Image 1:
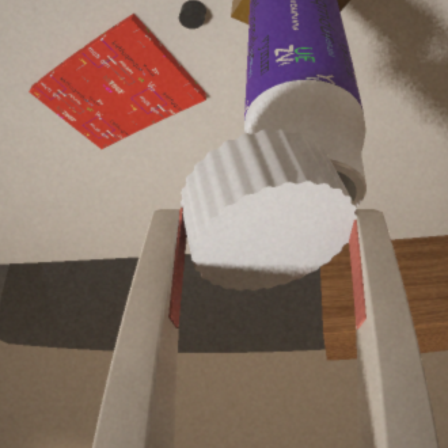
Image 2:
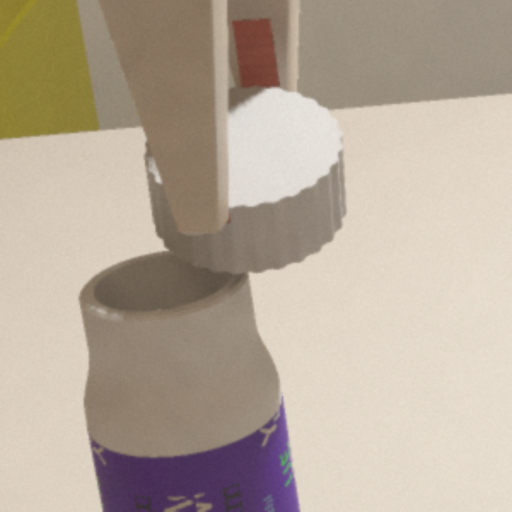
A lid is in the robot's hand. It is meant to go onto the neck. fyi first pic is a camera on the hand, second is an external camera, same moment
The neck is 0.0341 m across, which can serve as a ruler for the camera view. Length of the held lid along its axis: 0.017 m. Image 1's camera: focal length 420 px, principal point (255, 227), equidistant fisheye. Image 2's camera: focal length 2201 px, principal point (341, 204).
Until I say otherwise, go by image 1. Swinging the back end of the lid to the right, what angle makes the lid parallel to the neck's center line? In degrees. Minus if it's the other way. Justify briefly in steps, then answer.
Leading end at (258, 191)
10 mm back along its center line: (269, 221)
If it were straight, that would be at (257, 226)
The difference has a component of 11.8 px to the right
At about 4.19 px/mm, that's 11.8 / 4.19 = 2.8 mm
Its back end leans asin(2.8 / 10) = 16° that way, so its leading end points to the left
Answer: -16
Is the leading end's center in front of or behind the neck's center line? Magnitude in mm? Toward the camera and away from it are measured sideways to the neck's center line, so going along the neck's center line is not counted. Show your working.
Image 1: leading end at (258, 191), neck at (309, 195)
Image 2: leading end at (250, 210), neck at (163, 281)
Let g be the gap along the axis, d the offset away from image 1's camera, and s the offset to the right in image 1
s ≈ -13.9 mm
In image 1 it looks -1.9 mm out along the axis: 0.83 g + 0.55 d + 0.04 s = -1.9
In image 2 it looks 19.6 mm across the axis (right is positive): -0.94 d - 0.33 s = 19.6
Solving: g = 9.0 mm, d = -16.0 mm
Answer: 16.0 mm in front
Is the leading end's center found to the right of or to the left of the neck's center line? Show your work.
Leading end at (258, 191), neck at (309, 195)
Gap along the axis ≈ 8.8 mm
Pushed straight on, it lands at (258, 163)
Its miss has a component of 49.9 px to the left
Scale that way ≈ 3.59 px/mm
Offset = 49.9 / 3.59 = 13.9 mm
Answer: Left
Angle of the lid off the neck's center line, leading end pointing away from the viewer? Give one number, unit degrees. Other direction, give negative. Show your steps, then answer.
If it were straight, the lid would be seen about 56° from end-on
It's seen about 49° from end-on
Its back end leans 56 - 49 = 7° toward the viewer, so its leading end points away from the viewer
Answer: 7
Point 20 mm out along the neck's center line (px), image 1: (313, 257)
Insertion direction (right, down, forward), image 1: [0.02, -0.87, 0.49]
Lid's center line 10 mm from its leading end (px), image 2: (246, 171)
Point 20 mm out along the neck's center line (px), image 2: (147, 188)
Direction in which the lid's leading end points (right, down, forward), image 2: [0.05, 0.78, 0.63]
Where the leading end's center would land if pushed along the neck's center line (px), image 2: (256, 250)
